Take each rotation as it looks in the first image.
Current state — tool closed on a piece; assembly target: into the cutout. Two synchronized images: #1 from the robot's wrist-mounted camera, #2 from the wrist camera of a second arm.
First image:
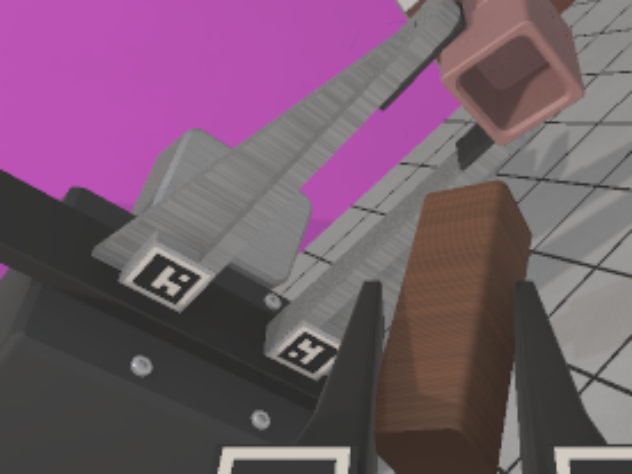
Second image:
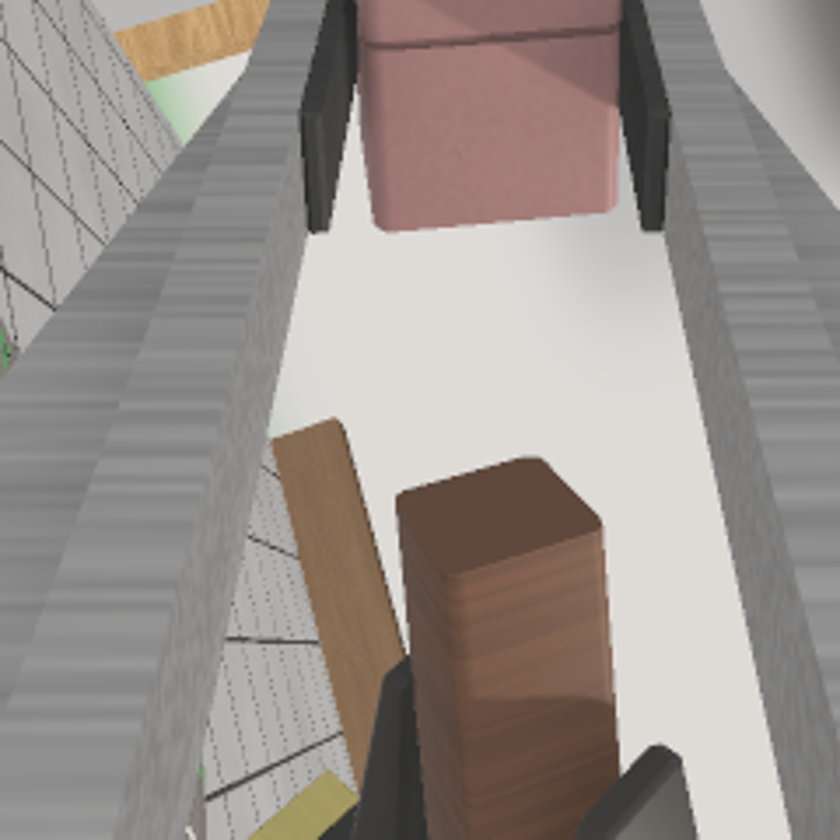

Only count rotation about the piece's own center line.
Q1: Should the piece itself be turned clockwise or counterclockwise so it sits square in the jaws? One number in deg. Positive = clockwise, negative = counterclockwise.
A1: 25
